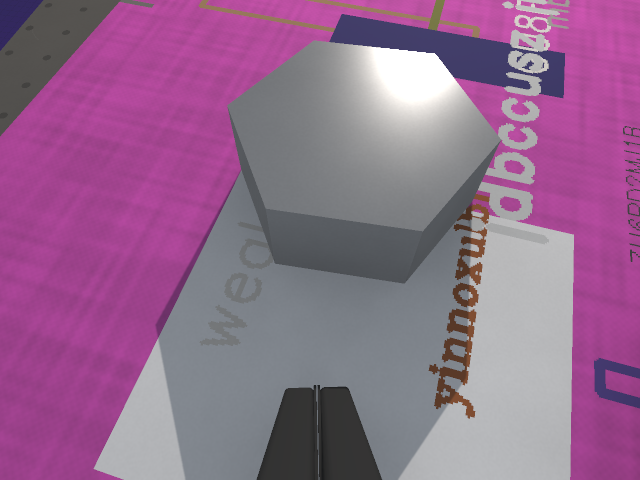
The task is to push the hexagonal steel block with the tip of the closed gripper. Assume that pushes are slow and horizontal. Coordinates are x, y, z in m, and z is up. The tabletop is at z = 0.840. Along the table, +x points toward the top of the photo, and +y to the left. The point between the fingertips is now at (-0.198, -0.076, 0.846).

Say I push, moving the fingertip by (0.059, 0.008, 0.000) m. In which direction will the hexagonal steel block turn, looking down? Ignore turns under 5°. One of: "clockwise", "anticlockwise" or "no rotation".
clockwise

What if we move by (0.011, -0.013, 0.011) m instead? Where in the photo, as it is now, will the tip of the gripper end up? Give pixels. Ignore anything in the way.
(371, 341)
